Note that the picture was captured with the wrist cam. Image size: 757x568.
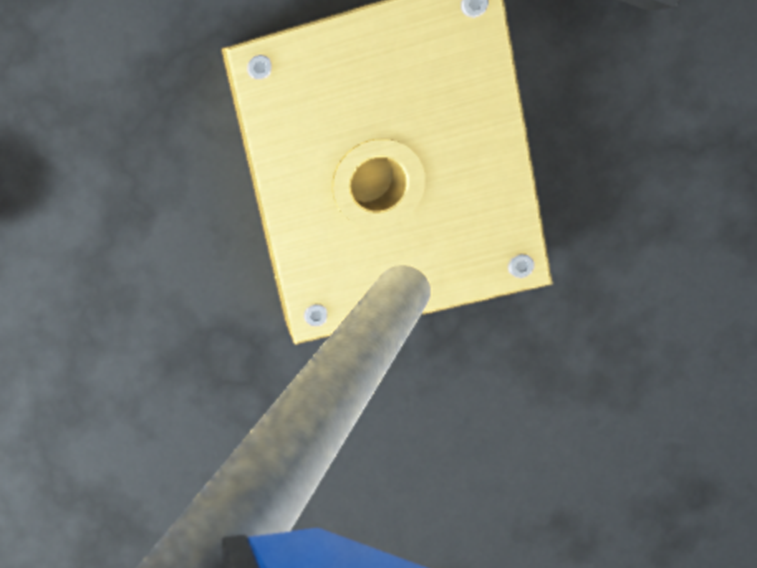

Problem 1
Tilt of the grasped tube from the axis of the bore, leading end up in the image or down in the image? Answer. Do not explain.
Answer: Up
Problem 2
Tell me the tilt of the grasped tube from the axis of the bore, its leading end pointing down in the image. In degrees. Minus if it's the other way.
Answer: -3
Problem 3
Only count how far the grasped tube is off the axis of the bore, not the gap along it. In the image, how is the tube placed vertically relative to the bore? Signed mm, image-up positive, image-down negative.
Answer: -11.2 mm
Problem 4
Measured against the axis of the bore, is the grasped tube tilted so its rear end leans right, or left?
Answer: Left
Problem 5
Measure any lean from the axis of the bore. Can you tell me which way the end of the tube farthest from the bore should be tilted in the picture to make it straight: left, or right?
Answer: Right
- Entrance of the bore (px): [378, 184]
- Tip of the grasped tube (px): [402, 291]
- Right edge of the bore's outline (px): [406, 184]
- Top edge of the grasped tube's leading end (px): [405, 265]
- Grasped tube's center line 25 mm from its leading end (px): [372, 333]
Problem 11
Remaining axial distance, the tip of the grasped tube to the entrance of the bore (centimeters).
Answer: Can't tell exactly when looking along the axis: roughly 3.70 to 6.00 cm. A side view would help.
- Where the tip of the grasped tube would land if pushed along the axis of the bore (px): [352, 239]
